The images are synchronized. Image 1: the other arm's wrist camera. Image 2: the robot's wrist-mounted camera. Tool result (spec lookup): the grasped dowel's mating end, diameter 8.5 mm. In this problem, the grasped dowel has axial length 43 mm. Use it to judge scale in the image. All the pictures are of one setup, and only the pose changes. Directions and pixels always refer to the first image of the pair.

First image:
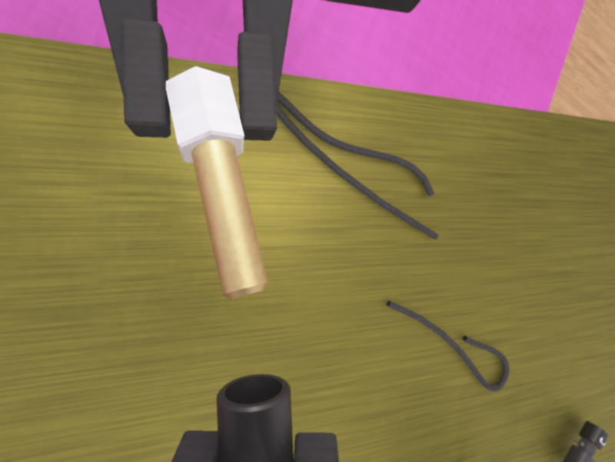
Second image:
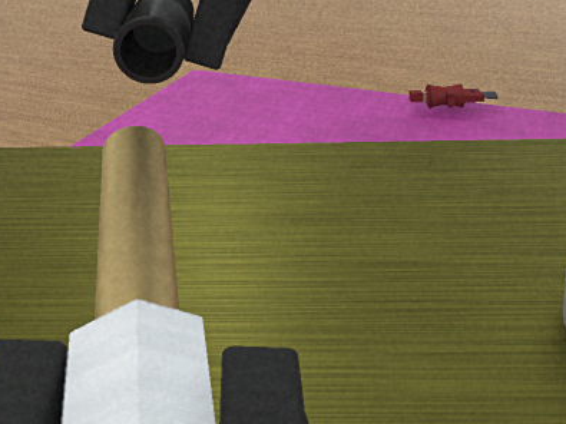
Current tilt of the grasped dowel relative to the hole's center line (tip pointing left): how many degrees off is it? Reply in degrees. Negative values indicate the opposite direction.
-10.7

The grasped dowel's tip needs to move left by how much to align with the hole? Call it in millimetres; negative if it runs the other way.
-0.5

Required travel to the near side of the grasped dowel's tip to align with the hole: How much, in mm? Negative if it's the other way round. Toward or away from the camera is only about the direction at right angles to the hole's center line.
9.3

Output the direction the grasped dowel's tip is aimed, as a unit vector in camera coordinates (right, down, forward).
[0.26, 0.95, -0.16]

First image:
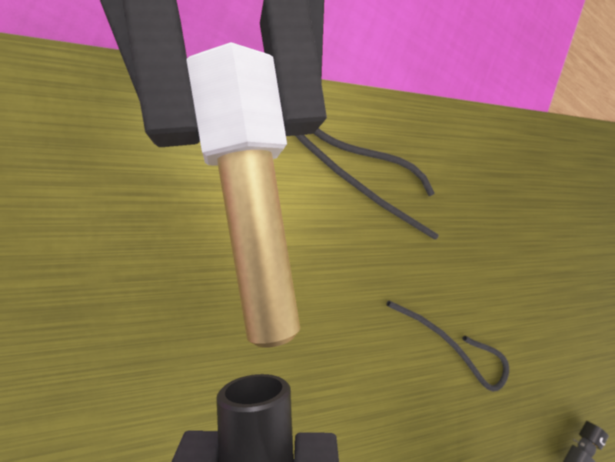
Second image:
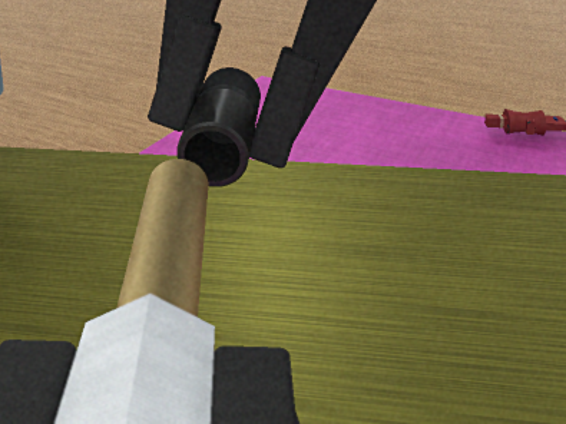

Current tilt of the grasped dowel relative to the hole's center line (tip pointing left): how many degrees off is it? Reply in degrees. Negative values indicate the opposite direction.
-6.9

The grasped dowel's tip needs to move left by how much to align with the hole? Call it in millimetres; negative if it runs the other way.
3.6

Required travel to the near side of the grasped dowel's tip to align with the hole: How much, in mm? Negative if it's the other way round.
0.5

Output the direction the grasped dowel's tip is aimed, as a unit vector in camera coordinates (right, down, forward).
[0.16, 0.99, 0.03]

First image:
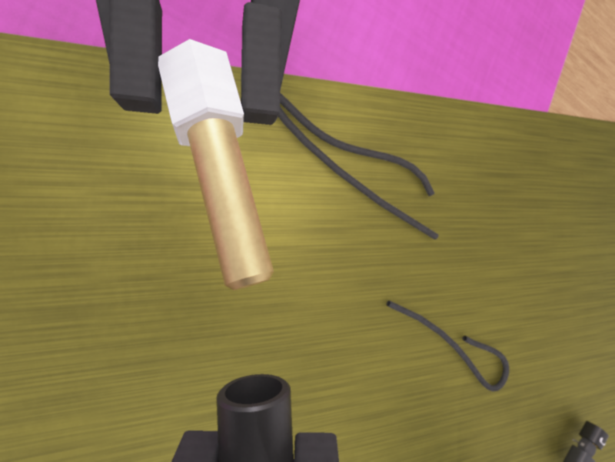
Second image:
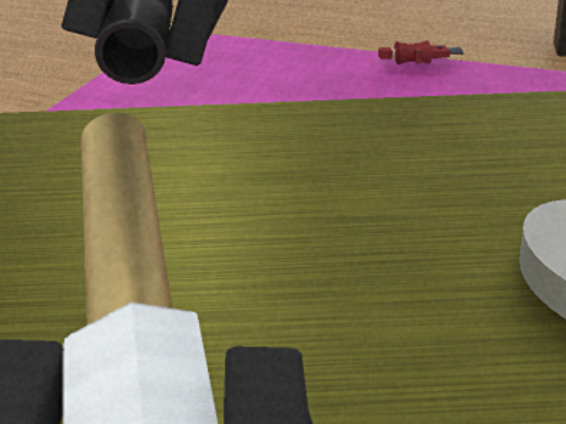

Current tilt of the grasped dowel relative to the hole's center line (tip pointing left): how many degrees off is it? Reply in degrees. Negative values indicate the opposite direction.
-12.2

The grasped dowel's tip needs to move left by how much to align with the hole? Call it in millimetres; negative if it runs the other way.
0.3

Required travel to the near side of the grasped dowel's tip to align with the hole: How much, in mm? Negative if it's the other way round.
4.6

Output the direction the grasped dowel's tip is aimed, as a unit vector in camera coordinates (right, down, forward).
[0.28, 0.94, -0.16]

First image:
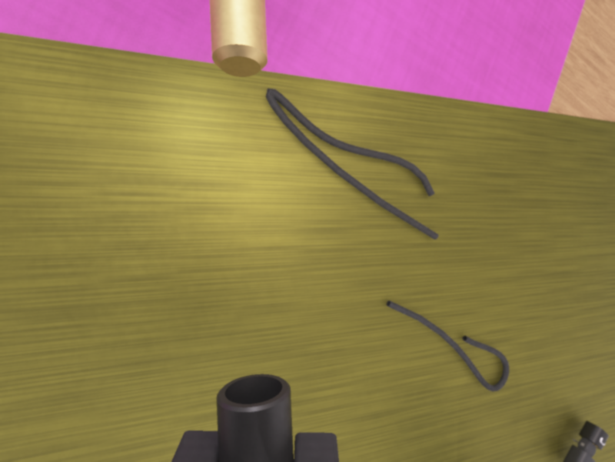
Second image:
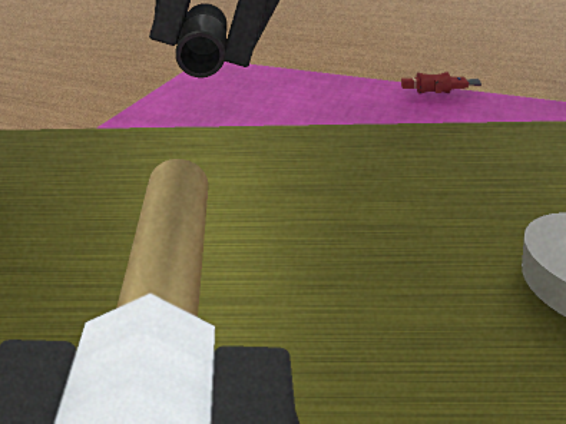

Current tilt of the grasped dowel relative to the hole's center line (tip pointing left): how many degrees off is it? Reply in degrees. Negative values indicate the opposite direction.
0.0

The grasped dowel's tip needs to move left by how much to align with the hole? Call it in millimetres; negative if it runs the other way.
0.0

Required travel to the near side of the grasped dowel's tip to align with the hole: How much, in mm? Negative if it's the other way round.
0.0

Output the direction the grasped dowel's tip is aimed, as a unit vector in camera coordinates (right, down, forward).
[0.04, 1.00, 0.00]

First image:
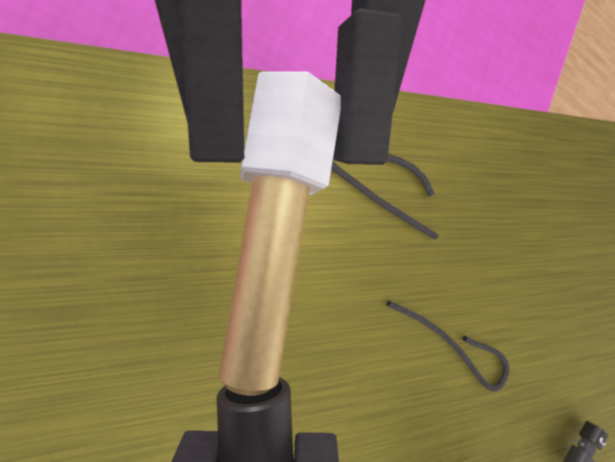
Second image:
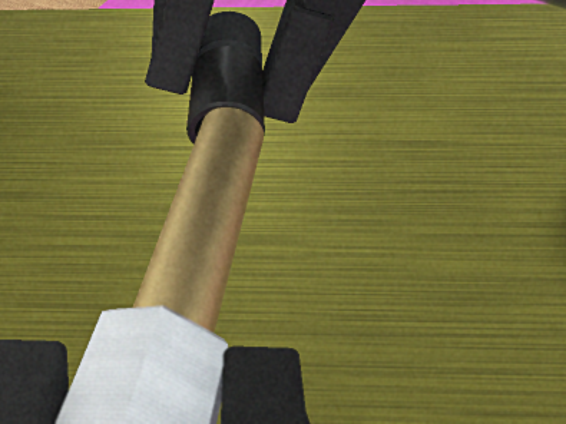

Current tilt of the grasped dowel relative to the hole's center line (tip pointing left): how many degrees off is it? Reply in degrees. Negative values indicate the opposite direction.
12.3

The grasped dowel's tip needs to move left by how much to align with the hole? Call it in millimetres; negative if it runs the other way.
-1.0

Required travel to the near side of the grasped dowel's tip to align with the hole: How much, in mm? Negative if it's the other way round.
-4.5

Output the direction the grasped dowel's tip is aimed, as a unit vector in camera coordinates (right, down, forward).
[-0.16, 0.98, -0.07]
